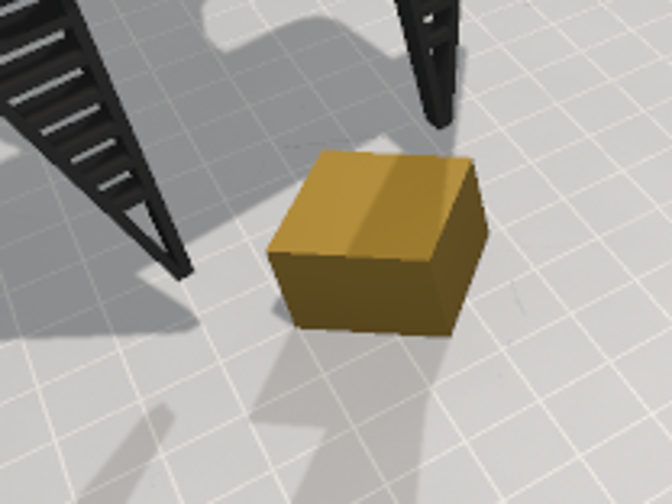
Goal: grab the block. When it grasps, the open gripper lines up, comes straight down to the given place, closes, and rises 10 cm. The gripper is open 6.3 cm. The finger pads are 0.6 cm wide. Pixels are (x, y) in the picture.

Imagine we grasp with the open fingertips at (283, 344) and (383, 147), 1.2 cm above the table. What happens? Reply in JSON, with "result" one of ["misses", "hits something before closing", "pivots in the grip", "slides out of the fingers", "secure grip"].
{"result": "secure grip"}
